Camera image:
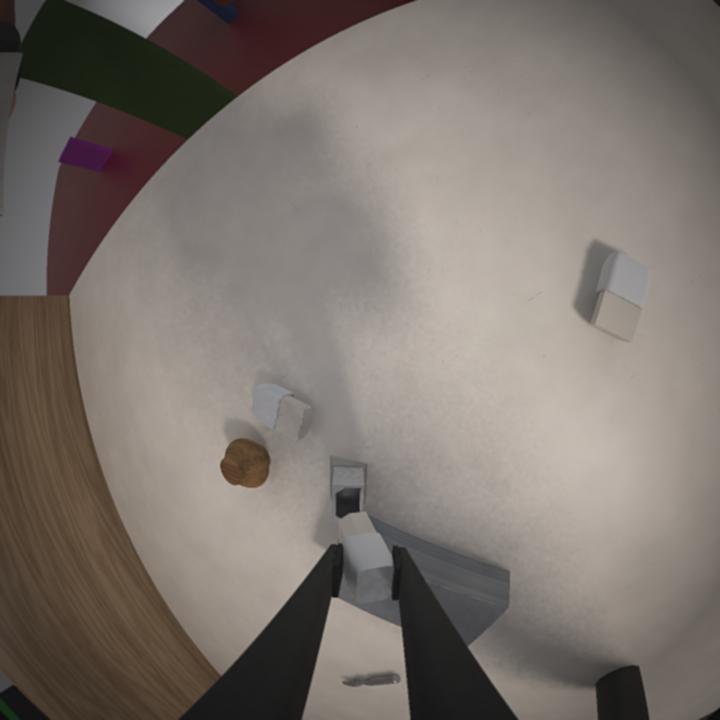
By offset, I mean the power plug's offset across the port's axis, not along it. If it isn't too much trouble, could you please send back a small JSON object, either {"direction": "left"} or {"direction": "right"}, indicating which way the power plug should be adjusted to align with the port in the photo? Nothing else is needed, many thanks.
{"direction": "left"}

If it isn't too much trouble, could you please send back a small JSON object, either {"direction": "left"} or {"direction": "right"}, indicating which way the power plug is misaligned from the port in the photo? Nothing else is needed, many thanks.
{"direction": "right"}

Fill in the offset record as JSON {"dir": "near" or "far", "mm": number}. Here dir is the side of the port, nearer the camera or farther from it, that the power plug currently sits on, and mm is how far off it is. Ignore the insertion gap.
{"dir": "near", "mm": 1}

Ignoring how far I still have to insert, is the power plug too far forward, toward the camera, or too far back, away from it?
It's too far forward.

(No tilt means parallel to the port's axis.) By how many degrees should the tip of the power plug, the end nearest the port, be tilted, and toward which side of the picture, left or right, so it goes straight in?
13.3° to the right
